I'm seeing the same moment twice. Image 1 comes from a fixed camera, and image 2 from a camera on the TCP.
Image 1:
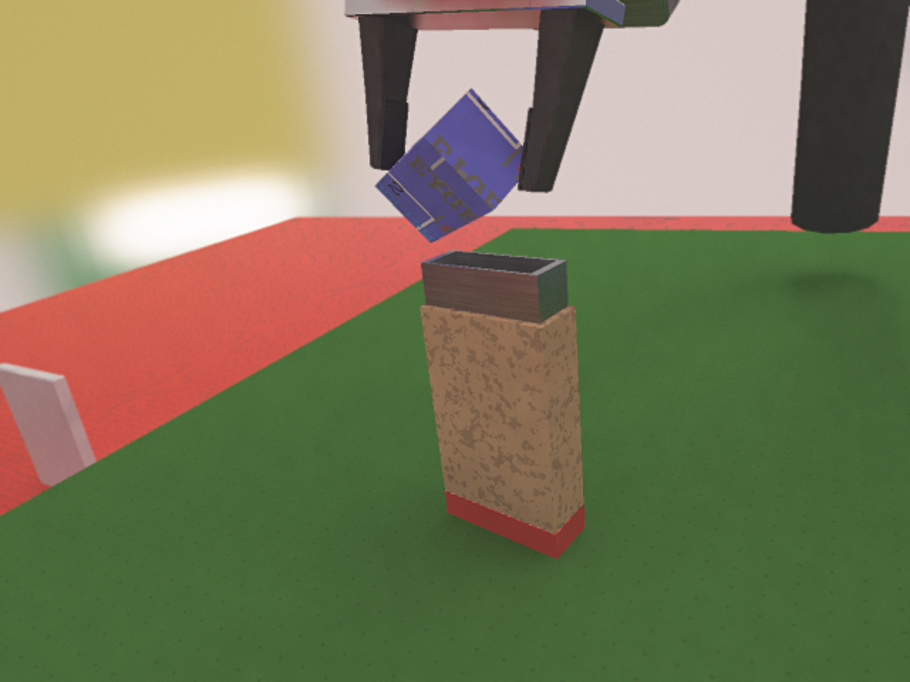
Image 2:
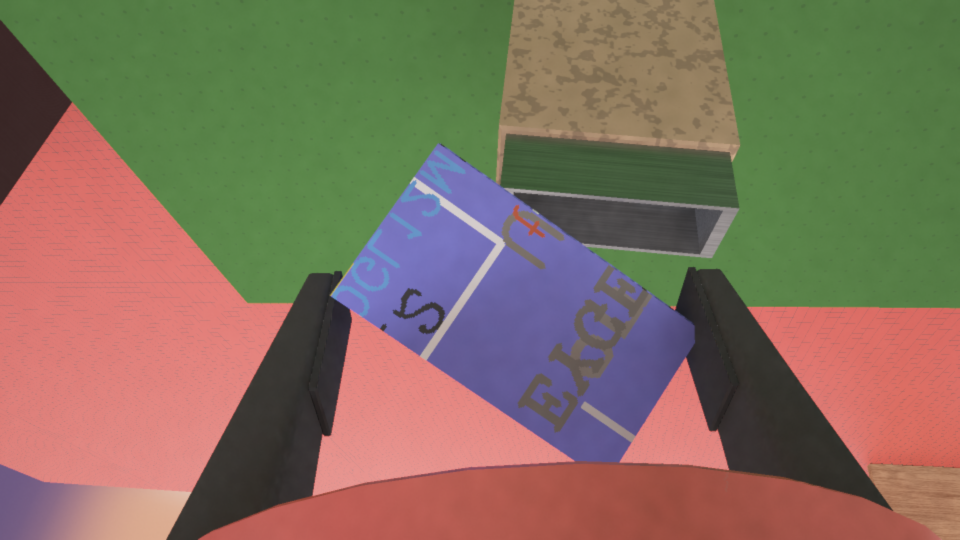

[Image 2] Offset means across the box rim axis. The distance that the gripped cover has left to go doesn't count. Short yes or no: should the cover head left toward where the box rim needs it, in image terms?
No

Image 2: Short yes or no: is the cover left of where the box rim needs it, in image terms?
Yes

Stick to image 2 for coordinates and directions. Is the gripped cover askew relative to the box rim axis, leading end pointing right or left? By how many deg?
right, 32°

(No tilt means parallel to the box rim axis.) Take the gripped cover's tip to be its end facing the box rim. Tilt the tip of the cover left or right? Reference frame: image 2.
Left

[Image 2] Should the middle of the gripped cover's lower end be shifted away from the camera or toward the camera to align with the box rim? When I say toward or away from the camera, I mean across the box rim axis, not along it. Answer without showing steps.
away

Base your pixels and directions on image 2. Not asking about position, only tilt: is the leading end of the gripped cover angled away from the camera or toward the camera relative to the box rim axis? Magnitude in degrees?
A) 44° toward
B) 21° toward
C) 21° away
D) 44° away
B

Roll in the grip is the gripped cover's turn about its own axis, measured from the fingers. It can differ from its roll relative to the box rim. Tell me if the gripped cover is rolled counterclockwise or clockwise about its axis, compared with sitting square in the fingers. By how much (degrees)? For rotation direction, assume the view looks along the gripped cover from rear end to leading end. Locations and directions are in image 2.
clockwise, 8°

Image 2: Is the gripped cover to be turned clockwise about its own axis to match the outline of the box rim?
no

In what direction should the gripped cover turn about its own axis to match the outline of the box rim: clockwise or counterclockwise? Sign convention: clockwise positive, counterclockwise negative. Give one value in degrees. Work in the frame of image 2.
-18

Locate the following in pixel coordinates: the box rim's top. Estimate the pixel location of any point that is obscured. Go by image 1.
x=490, y=261

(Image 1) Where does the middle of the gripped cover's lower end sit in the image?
x=478, y=206

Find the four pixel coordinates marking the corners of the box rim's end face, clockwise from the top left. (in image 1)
x=420, y=262, x=451, y=249, x=566, y=260, x=537, y=275

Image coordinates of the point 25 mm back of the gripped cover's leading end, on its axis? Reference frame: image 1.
x=426, y=150

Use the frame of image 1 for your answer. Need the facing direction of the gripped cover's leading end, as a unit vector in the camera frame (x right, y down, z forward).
[0.69, 0.67, 0.26]

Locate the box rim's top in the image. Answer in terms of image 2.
x=610, y=224

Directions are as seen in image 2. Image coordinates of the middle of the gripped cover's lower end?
x=556, y=243

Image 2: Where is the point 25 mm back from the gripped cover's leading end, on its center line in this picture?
x=476, y=362

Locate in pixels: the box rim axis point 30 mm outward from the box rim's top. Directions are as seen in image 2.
x=612, y=357

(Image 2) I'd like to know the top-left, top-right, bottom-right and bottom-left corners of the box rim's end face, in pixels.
x=499, y=187, x=739, y=208, x=711, y=258, x=496, y=238

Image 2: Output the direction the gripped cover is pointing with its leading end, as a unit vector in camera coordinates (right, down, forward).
[0.56, -0.82, 0.10]

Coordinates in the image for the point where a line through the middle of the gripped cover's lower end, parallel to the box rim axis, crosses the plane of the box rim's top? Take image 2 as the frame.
x=559, y=180

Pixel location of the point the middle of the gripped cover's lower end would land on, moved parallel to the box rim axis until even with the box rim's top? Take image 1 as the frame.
x=482, y=249
